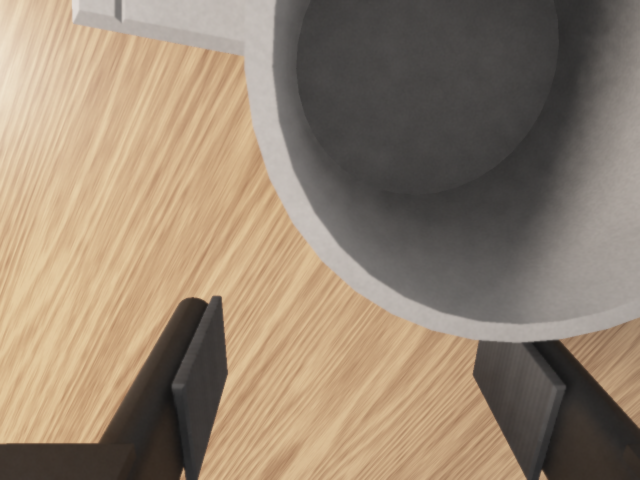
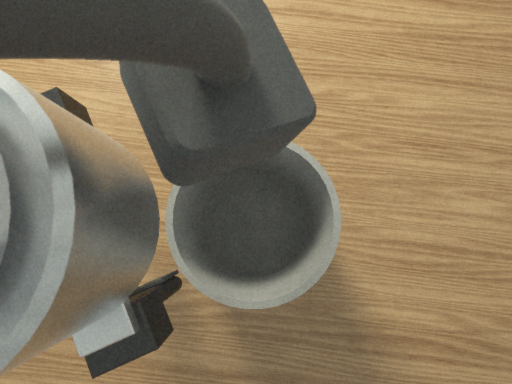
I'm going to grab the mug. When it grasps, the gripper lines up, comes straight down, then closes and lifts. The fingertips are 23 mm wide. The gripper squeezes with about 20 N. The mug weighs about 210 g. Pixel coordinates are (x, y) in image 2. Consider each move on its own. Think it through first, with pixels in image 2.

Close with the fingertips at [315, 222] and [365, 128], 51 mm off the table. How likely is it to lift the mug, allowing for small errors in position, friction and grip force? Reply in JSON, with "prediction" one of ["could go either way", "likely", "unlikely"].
Way in: a finger hits the mug at [332, 225].
Answer: {"prediction": "unlikely"}

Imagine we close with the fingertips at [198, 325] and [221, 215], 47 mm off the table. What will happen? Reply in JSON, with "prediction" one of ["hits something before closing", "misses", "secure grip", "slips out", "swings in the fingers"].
Way in: clear.
The fingers overlap it by 33 mm from their tips.
Width at the pads: 16 mm
Once gripped, the pads press on it about 10° from head-on.
Weight: about 210 g
Center of mass: [251, 211], 43 mm horizontally from the middle of where it's gripped
The pads can hold that.
Answer: {"prediction": "secure grip"}

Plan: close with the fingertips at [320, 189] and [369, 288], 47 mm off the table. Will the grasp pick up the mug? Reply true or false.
Way in: a finger hits the mug at [324, 184].
Answer: false
